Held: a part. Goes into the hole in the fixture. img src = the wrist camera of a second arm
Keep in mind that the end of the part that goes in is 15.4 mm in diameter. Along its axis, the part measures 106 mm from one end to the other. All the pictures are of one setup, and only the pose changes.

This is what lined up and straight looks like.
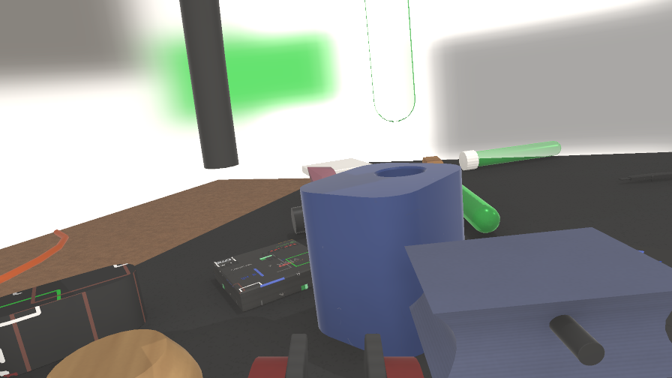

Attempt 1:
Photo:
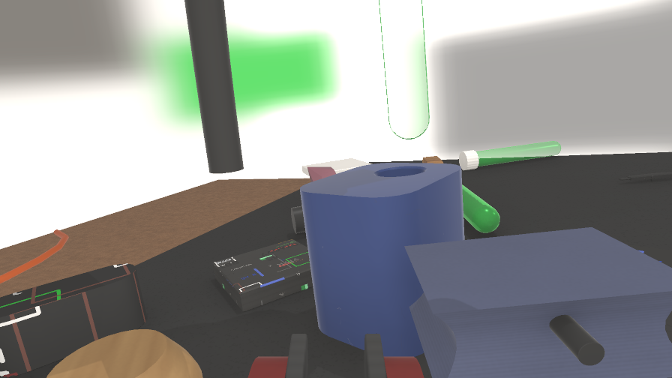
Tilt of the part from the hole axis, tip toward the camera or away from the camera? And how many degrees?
0°

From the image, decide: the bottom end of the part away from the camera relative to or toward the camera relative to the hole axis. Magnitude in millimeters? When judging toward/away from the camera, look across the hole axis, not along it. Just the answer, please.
Away, 3.1 mm

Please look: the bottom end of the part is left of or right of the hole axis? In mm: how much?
Right, 4.8 mm

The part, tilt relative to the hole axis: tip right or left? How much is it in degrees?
0°
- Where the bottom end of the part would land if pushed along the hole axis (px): (412, 168)

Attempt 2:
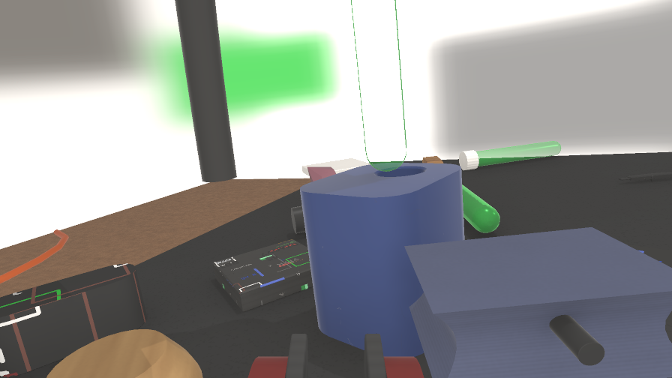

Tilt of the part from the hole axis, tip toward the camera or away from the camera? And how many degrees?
0°

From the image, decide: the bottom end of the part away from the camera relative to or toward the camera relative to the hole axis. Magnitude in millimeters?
Toward, 3.7 mm

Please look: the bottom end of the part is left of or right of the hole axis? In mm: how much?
Left, 4.6 mm

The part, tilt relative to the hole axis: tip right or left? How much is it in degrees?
0°
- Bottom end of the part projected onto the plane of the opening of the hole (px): (388, 174)
